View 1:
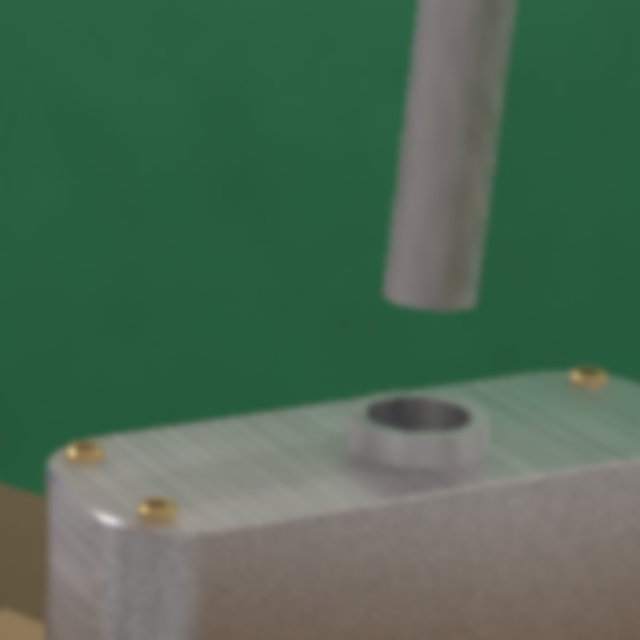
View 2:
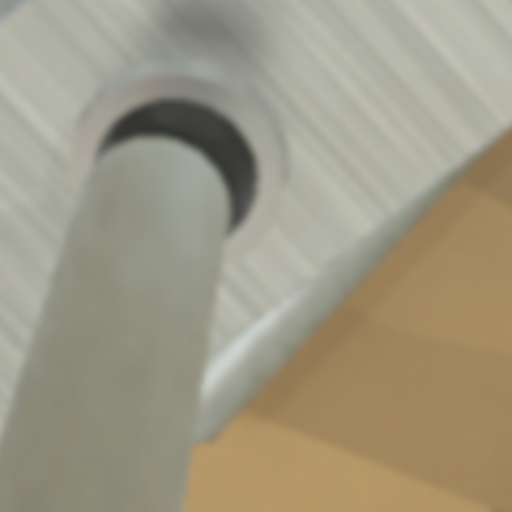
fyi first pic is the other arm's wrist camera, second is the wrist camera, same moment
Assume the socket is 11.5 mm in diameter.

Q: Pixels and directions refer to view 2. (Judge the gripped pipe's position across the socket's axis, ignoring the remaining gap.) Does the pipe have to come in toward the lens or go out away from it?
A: out
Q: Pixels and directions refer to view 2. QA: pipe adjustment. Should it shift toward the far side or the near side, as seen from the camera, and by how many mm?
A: Far side, 2.2 mm
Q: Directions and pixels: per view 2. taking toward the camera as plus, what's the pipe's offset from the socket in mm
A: +2.2 mm
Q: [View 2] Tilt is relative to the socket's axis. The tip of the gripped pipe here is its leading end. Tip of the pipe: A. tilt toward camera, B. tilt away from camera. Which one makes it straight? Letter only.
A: A
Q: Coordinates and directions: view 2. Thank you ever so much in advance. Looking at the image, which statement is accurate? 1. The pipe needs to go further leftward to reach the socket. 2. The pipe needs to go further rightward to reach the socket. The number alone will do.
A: 2
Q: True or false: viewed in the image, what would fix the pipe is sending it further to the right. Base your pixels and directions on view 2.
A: True
